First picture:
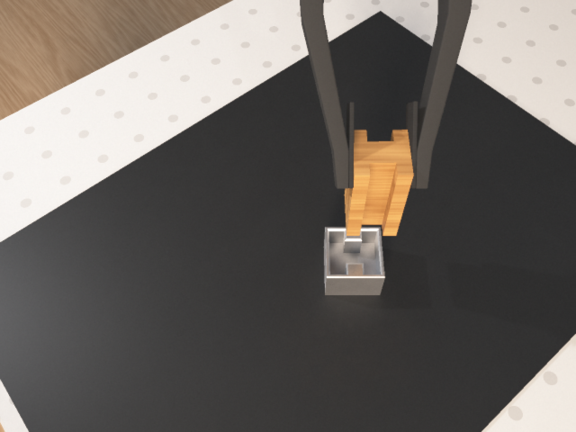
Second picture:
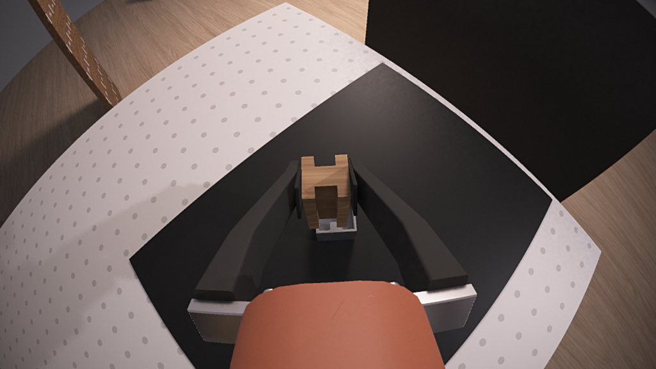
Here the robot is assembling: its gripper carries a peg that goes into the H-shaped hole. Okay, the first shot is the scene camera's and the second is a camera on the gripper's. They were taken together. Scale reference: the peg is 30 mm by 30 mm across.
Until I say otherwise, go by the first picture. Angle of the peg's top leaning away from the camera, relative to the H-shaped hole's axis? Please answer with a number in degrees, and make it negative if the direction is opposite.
0
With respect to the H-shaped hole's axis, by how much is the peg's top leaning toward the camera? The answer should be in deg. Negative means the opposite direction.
0
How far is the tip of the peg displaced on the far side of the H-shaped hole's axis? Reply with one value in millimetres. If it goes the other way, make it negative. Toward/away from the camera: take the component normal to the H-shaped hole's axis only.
10.4
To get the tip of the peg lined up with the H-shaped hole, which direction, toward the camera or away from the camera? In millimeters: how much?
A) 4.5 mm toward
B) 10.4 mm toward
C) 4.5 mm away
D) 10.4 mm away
B
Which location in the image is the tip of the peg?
(369, 214)
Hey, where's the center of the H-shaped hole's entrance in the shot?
(354, 251)
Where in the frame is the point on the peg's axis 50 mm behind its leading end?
(378, 166)
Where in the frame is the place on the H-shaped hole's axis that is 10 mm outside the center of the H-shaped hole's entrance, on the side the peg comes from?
(355, 244)
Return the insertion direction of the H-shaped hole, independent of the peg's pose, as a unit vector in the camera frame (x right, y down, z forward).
[0.03, 0.52, 0.85]
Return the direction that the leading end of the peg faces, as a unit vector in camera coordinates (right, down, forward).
[0.03, 0.52, 0.85]
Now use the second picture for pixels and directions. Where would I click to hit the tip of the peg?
(327, 210)
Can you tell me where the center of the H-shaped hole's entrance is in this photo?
(335, 213)
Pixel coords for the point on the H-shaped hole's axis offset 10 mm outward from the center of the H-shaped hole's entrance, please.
(335, 209)
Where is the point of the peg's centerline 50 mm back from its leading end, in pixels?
(325, 184)
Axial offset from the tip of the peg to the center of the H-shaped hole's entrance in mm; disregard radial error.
31.6 mm
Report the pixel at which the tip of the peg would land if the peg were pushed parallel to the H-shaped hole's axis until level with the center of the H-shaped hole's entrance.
(327, 222)
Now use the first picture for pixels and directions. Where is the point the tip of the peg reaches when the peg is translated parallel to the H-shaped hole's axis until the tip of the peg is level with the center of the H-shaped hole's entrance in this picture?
(364, 239)
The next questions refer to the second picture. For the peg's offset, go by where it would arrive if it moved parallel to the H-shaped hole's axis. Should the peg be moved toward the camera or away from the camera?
away from the camera
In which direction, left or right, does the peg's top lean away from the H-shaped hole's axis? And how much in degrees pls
0°
